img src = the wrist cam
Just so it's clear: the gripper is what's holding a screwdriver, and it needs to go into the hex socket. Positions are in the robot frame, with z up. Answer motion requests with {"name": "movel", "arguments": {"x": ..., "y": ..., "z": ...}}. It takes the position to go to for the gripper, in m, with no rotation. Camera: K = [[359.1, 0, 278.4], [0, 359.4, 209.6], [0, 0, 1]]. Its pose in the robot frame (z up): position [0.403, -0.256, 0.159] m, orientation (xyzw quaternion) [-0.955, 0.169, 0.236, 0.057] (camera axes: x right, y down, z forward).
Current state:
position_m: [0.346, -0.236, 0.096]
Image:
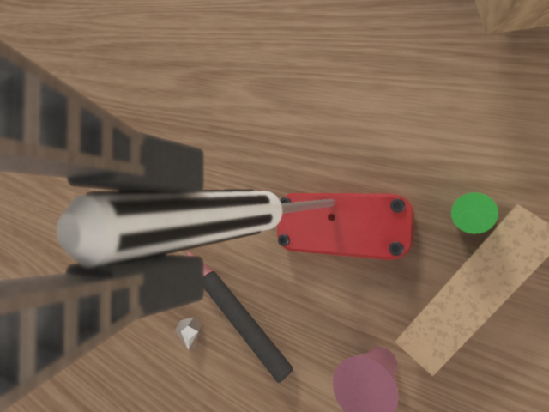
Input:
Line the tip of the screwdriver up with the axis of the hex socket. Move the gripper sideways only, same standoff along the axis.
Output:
{"name": "movel", "arguments": {"x": 0.343, "y": -0.242, "z": 0.096}}
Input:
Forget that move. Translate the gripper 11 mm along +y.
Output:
{"name": "movel", "arguments": {"x": 0.346, "y": -0.225, "z": 0.096}}
